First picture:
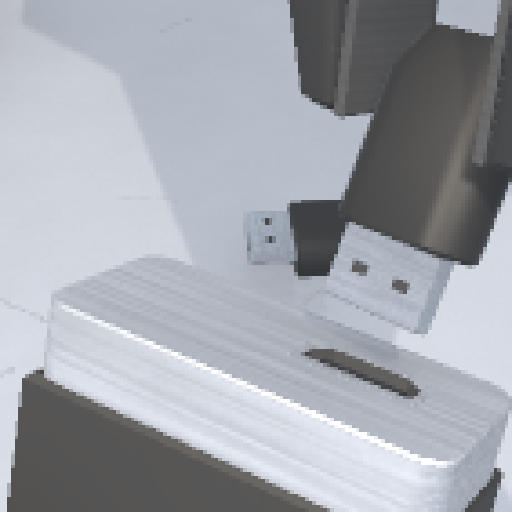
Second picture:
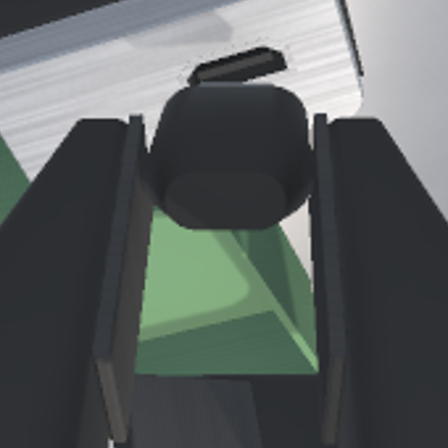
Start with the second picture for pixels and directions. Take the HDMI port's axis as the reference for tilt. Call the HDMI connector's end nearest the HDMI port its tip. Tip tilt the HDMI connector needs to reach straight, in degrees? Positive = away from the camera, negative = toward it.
-16°

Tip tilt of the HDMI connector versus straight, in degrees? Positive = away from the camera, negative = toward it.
+16°

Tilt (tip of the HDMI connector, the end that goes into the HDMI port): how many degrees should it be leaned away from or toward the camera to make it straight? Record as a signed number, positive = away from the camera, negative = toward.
-16°

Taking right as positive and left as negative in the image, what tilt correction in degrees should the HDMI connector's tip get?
-3°

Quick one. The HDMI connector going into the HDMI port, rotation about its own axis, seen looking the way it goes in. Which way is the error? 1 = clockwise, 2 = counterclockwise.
1

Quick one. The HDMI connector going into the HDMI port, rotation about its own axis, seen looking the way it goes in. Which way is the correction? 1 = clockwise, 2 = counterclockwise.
2
